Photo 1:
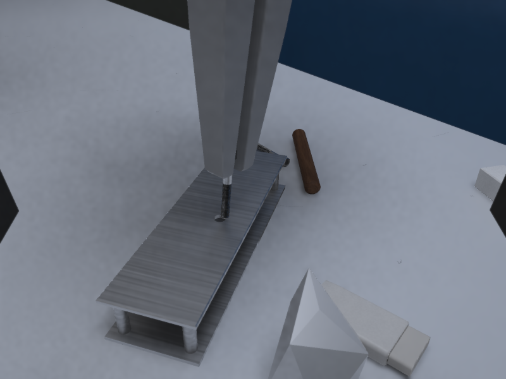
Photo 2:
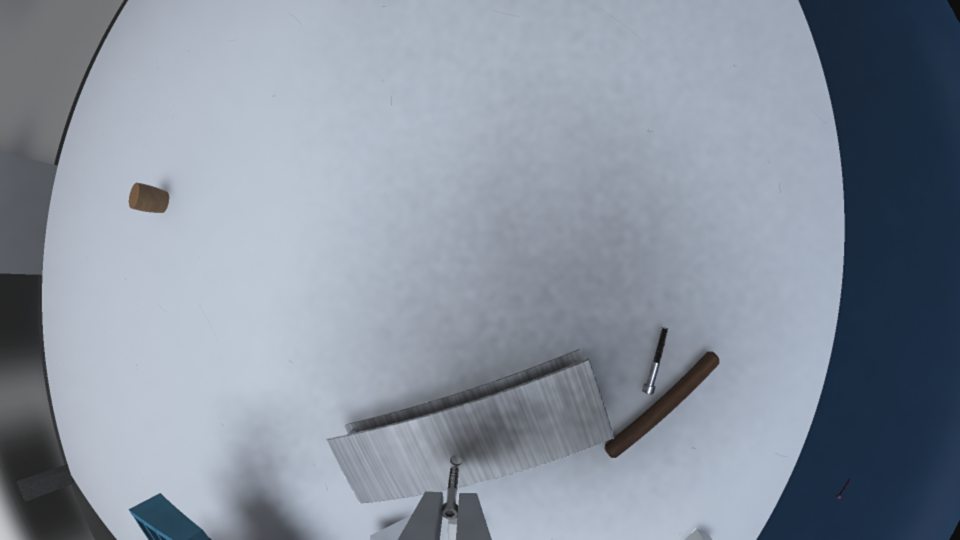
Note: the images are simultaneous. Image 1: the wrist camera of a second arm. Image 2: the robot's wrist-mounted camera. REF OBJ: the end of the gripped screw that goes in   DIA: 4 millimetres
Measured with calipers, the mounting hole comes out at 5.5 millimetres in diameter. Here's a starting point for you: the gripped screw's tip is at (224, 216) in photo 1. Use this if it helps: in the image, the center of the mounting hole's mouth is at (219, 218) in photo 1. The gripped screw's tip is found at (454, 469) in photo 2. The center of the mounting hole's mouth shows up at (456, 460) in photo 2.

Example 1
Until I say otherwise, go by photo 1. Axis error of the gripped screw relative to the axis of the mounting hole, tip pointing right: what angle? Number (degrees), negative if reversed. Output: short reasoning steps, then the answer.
Tip at (224, 216)
10 mm back along its center line: (226, 197)
If it were straight, that would be at (224, 198)
The difference has a component of 1.9 px right
At about 2.29 px/mm, that's 1.9 / 2.29 = 0.8 mm
Its tail end leans asin(0.8 / 10) = 5° that way, so its tip points left
=> -5
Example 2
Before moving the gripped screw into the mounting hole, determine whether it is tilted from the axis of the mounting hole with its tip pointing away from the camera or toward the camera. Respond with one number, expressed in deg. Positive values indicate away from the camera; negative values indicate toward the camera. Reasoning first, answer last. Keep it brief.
If it were straight, the gripped screw would be seen about 54° from end-on
It's seen about 59° from end-on
Its tail end leans 59 - 54 = 5° away from the camera, so its tip points toward the camera
=> -5
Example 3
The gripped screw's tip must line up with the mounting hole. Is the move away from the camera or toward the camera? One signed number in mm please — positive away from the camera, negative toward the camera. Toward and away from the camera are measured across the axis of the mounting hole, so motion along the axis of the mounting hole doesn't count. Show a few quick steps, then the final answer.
Photo 1: tip at (224, 216), mounting hole at (219, 218)
Photo 2: tip at (454, 469), mounting hole at (456, 460)
Let g be the gap along the axis, d the offset away from photo 1's camera, and s the offset to the right in photo 1
s ≈ 2.2 mm
In photo 1 it looks 0.7 mm out along the axis: 0.81 g + 0.59 d = 0.7
In photo 2 it looks 4.2 mm out along the axis: 0.53 g - 0.74 d + 0.42 s = 4.2
Solving: g = 2.7 mm, d = -2.5 mm
=> 2.5
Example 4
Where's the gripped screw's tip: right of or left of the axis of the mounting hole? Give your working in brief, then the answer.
Tip at (224, 216), mounting hole at (219, 218)
Gap along the axis ≈ 2.7 mm
Pushed straight in, it lands at (224, 221)
Its miss has a component of 4.9 px right
Scale that way ≈ 2.21 px/mm
Offset = 4.9 / 2.21 = 2.2 mm
=> right
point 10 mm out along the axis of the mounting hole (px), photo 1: (219, 200)
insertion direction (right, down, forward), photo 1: [-0.01, 0.84, 0.54]
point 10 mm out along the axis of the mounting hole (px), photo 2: (451, 472)
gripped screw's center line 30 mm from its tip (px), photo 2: (450, 510)
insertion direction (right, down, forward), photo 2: [0.13, 0.03, 0.99]
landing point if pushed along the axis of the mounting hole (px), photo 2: (455, 466)
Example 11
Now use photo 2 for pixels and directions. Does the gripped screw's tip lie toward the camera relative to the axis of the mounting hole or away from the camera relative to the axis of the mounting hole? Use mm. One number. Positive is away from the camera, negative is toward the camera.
3.3
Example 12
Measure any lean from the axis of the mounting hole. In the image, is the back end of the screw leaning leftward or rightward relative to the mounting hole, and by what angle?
Rightward, 7°
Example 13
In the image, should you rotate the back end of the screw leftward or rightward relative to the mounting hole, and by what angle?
Leftward, 7°
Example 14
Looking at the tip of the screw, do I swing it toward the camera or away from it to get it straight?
Toward
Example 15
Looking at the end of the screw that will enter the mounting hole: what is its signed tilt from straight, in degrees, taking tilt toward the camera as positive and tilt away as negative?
-2°
